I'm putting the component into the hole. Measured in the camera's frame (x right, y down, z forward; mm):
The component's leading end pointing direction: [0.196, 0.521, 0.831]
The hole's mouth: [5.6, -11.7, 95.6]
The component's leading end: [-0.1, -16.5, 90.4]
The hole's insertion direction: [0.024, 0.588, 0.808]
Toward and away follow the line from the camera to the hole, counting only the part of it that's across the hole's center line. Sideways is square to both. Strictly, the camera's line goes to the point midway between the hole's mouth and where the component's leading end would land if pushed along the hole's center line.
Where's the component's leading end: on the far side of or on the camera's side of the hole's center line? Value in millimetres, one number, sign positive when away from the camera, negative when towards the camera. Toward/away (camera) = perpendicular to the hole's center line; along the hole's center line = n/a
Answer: +0.7
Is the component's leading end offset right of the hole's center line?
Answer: No
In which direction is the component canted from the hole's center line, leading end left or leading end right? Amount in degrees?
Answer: Right, 10°
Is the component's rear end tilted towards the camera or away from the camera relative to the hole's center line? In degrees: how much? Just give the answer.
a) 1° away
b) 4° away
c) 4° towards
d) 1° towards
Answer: c
